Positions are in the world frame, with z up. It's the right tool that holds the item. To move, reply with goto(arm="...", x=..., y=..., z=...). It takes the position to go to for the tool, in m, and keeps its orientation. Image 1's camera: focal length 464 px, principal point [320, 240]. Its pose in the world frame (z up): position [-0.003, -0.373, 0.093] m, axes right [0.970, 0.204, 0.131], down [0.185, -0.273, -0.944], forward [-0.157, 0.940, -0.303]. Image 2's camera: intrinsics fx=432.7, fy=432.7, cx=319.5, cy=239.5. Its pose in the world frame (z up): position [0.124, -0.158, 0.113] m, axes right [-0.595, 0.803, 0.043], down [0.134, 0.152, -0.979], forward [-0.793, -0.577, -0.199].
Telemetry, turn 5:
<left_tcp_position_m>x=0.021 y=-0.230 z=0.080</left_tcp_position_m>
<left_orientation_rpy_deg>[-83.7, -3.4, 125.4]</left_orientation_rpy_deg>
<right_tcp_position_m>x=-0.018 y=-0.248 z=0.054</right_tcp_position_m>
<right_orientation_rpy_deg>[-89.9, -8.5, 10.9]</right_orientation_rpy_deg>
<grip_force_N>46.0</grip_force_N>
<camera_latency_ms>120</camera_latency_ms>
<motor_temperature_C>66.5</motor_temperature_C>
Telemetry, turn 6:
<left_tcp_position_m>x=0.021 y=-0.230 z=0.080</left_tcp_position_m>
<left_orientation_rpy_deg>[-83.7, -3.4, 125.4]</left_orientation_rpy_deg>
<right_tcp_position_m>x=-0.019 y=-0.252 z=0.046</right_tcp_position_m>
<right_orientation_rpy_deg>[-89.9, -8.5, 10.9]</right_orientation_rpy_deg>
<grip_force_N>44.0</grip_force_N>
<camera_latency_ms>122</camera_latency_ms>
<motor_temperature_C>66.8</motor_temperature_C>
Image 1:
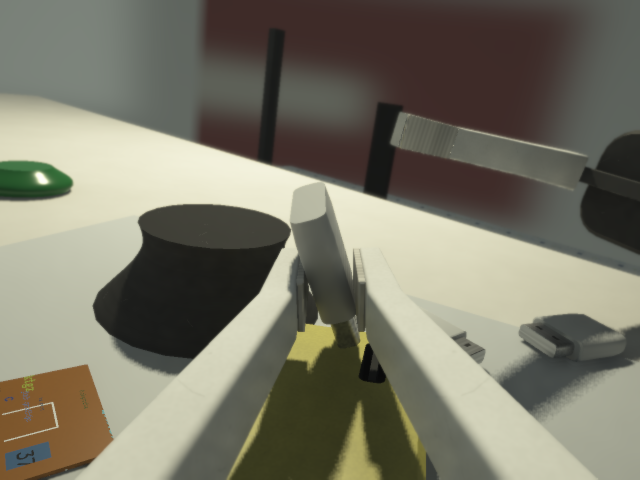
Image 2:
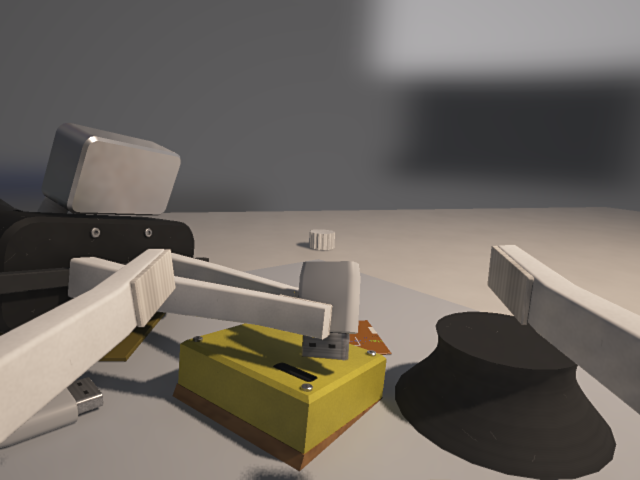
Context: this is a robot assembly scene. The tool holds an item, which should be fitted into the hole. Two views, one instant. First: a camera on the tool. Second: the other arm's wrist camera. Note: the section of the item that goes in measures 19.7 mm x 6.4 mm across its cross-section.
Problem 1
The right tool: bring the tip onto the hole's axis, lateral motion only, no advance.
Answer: goto(arm="right", x=-0.010, y=-0.260, z=0.047)
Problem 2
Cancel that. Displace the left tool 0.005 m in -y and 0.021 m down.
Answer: goto(arm="left", x=0.021, y=-0.235, z=0.059)
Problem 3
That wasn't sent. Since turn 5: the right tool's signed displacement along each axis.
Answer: x=-0.001 y=-0.004 z=-0.008
